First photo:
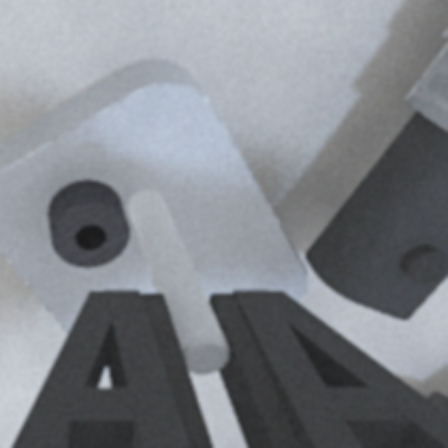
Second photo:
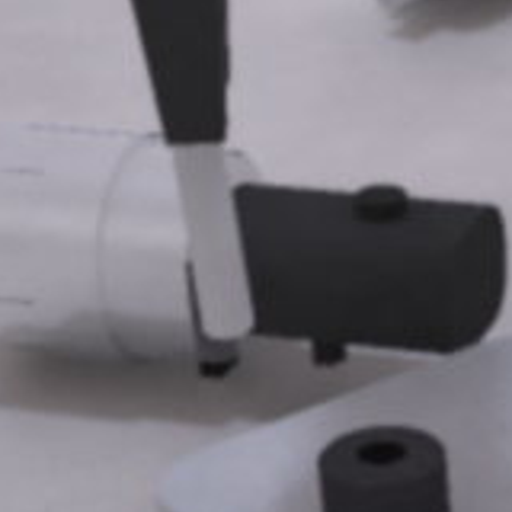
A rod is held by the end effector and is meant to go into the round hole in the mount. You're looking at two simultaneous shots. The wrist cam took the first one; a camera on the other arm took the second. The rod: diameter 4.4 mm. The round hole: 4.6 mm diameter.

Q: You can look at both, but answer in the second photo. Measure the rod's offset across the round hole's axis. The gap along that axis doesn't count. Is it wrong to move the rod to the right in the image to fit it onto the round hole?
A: No
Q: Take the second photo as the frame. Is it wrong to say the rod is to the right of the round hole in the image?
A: Yes
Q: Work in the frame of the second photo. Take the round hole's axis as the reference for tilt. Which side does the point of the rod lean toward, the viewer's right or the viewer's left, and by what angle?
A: The viewer's right, 3°
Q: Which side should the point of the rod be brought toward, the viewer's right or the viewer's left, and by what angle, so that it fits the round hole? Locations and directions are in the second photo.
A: The viewer's left, 3°
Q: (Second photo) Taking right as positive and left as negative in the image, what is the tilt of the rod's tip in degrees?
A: 3°
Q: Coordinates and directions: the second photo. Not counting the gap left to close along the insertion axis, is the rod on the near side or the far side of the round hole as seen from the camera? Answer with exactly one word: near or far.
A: far
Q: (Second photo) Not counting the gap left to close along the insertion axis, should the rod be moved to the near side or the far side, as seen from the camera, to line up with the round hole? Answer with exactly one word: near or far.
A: near
